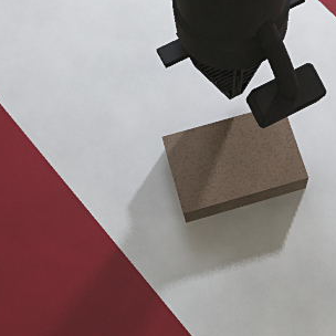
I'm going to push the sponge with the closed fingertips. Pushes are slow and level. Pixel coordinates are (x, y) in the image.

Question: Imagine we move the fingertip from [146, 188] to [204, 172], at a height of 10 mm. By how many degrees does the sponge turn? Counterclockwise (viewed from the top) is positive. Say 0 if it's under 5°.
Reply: 0

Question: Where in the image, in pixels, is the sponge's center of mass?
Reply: [234, 162]

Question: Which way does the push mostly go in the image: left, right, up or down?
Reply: right
